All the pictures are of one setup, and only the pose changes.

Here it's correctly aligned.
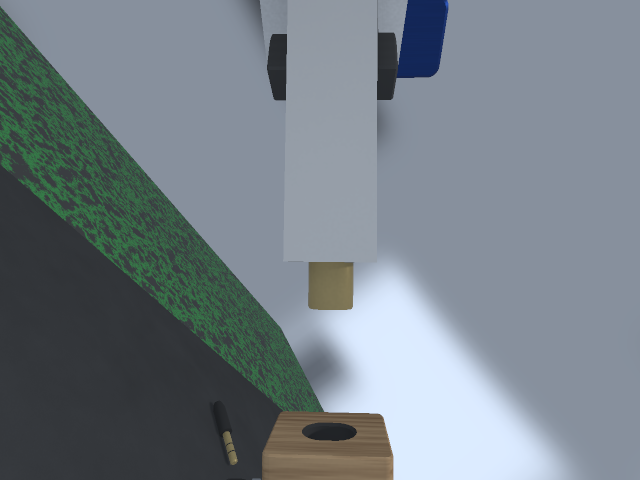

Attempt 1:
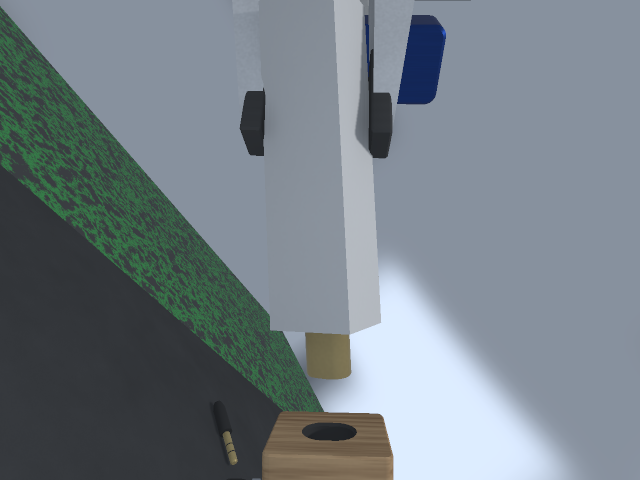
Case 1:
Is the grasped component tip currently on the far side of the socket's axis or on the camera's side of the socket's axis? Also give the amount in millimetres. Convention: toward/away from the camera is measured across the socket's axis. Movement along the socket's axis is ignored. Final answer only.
Camera's side, 1 mm

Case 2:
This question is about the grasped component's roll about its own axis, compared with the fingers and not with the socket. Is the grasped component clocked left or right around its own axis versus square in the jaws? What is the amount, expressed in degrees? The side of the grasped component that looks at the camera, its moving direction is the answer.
Left, 28°

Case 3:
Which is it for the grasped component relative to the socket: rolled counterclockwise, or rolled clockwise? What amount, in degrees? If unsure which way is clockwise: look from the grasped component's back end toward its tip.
Clockwise, 28°

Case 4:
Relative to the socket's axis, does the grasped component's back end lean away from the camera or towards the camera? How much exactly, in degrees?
0°

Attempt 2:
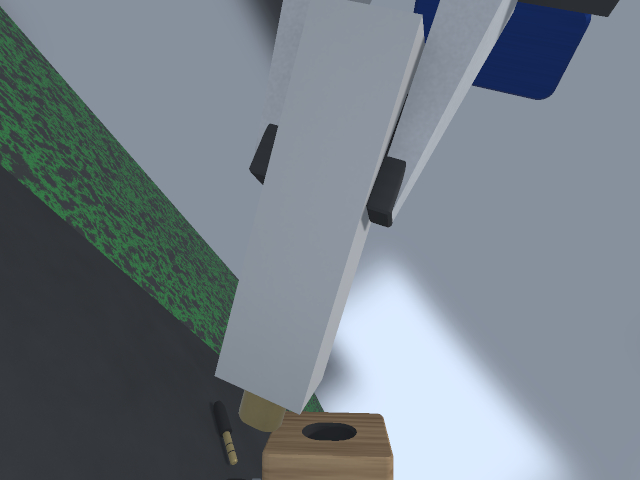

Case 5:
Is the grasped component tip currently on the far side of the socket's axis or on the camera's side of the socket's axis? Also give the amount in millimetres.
Far side, 2 mm

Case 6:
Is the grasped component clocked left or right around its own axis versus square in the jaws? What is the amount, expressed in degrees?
0°

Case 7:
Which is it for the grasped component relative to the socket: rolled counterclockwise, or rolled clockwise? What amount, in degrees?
Clockwise, 12°

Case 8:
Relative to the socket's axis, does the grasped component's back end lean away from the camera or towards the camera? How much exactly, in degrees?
Towards, 15°

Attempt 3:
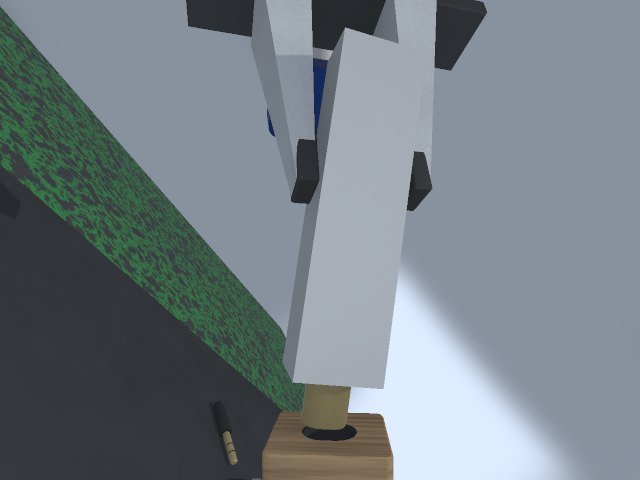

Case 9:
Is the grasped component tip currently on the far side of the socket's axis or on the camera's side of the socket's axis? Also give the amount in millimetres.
0 mm

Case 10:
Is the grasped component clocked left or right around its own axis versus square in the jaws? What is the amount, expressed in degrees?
0°

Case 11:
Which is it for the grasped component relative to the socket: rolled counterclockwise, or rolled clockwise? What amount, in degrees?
Counterclockwise, 17°

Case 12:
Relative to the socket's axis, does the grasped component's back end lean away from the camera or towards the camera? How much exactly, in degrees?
Away, 1°

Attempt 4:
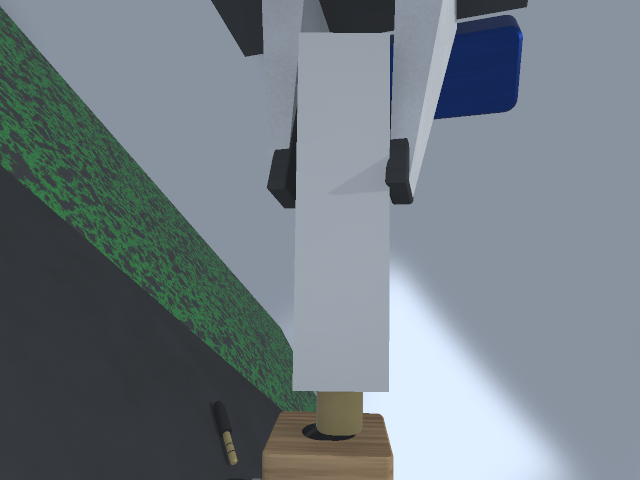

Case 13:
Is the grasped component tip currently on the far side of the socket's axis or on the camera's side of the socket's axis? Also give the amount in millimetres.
Camera's side, 1 mm

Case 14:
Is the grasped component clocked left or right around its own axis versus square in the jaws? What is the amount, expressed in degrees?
Right, 18°

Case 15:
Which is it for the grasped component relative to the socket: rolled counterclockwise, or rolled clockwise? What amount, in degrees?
Counterclockwise, 2°

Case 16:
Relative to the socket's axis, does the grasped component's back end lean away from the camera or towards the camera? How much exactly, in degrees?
0°

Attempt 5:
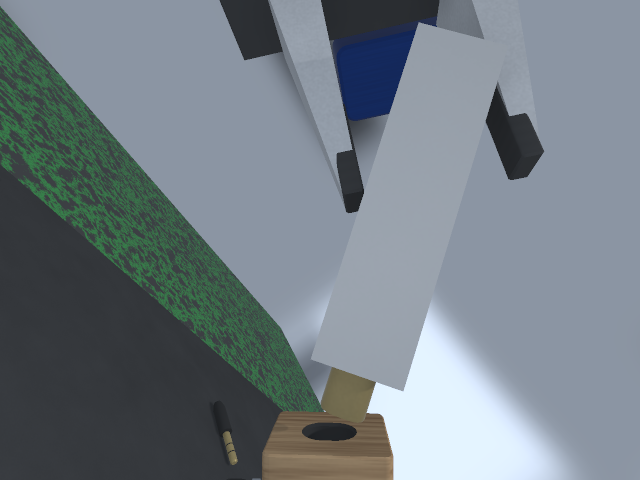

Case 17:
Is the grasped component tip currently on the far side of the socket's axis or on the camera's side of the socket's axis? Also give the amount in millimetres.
Camera's side, 2 mm

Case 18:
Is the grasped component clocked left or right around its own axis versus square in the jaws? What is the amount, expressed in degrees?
Right, 1°

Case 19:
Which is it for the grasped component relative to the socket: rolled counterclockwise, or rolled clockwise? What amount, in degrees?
Clockwise, 2°

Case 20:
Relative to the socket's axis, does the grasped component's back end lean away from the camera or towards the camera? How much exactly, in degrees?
Away, 1°

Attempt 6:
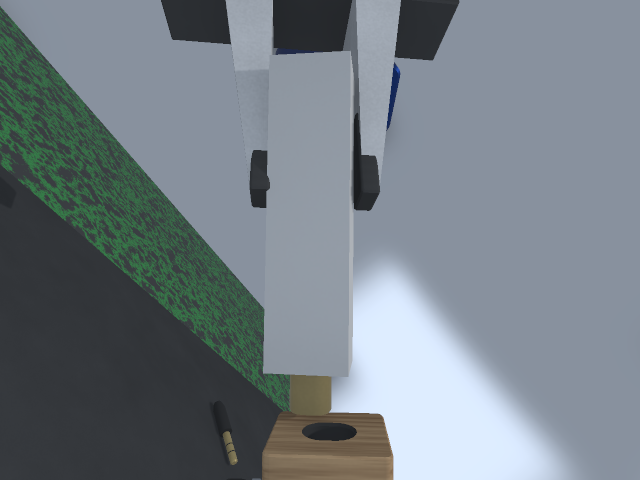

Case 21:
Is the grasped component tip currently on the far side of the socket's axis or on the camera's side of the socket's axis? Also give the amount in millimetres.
Far side, 8 mm

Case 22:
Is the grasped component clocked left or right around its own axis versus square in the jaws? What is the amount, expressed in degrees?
Left, 14°

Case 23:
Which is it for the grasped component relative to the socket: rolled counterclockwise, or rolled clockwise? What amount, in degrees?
Clockwise, 5°

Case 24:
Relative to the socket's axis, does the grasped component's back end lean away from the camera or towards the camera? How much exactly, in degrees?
0°

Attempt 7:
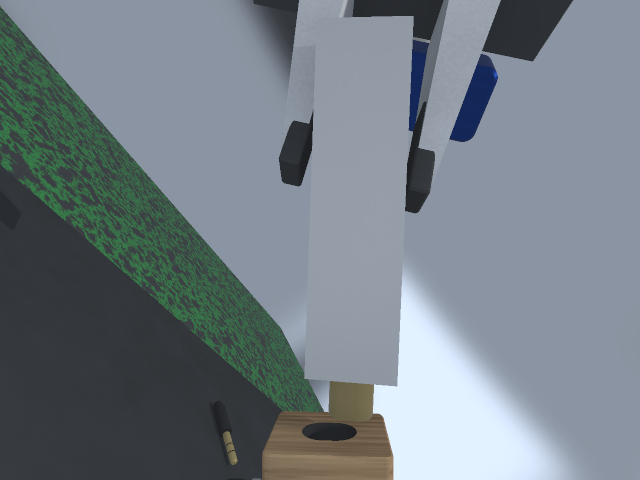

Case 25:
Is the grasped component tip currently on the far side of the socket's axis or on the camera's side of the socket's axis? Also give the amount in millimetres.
Far side, 3 mm

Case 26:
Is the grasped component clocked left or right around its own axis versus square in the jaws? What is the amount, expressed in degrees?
Left, 3°

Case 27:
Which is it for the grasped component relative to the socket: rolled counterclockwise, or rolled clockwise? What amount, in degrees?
Clockwise, 4°

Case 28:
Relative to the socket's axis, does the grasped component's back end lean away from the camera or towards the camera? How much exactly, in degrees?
Towards, 6°
